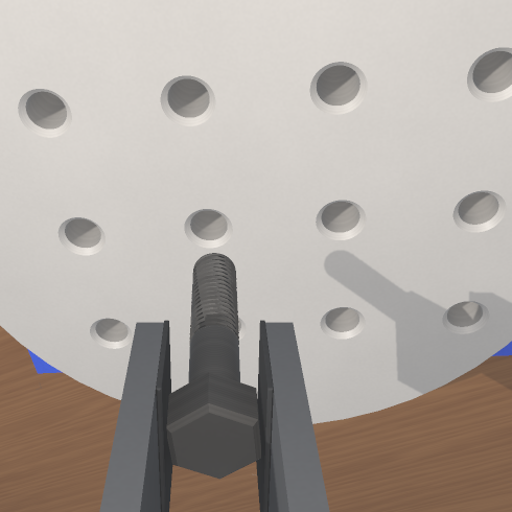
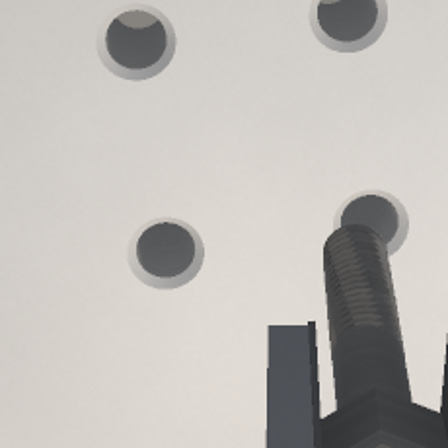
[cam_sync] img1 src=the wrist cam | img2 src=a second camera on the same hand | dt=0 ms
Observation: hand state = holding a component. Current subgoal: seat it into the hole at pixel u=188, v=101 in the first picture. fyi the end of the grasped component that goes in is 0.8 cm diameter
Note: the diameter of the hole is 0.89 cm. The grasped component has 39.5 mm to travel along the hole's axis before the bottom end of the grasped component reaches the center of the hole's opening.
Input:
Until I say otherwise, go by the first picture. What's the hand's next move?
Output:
Swing the component's back end 3° to the left and 8° further from the camera, pivoting on its tip. Move the component 10 mm to the left and 12 mm nearer to the camera. Then guide it straight in.
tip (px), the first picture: (214, 270)
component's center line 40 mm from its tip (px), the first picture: (214, 423)
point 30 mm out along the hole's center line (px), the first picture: (172, 180)
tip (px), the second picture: (354, 251)
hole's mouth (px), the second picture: (370, 225)
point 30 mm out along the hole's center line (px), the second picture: (404, 312)
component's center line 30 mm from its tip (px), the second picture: (373, 402)
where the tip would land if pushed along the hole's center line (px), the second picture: (318, 146)
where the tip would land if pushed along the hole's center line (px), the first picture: (226, 155)

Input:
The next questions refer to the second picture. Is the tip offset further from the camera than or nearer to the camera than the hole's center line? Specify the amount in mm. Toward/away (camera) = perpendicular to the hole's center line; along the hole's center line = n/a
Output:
nearer, 15 mm

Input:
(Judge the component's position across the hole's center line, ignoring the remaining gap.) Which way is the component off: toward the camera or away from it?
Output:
Toward the camera, 15 mm.
